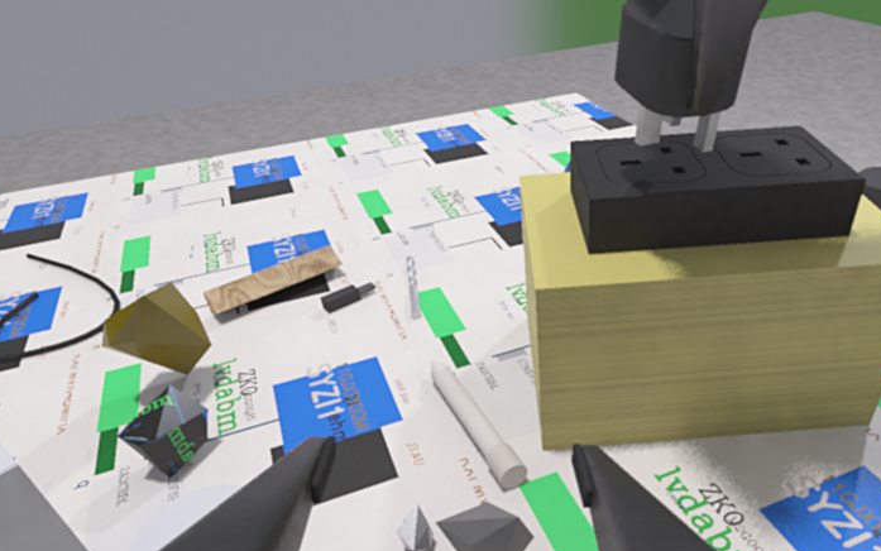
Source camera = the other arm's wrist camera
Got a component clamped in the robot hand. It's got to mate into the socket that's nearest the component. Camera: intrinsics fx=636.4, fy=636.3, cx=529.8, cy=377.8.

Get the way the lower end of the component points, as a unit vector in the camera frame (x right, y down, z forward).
[-0.01, 0.69, 0.73]

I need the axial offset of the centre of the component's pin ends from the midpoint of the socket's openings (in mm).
14.4

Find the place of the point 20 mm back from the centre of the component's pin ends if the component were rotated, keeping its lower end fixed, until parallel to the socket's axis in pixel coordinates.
(669, 82)

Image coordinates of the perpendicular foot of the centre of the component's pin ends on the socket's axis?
(651, 125)

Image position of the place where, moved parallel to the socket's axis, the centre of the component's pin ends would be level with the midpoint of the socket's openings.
(660, 177)

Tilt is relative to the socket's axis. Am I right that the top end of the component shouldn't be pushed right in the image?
Yes

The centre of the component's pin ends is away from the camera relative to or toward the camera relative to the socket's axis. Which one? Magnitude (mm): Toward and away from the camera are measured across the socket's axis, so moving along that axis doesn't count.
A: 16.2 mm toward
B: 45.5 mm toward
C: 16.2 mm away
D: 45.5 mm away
A

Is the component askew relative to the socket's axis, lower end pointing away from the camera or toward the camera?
Away

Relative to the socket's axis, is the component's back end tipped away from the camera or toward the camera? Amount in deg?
6.3° toward

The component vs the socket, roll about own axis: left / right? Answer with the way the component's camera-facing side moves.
Right

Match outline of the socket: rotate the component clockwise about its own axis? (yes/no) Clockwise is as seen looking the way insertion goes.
Yes
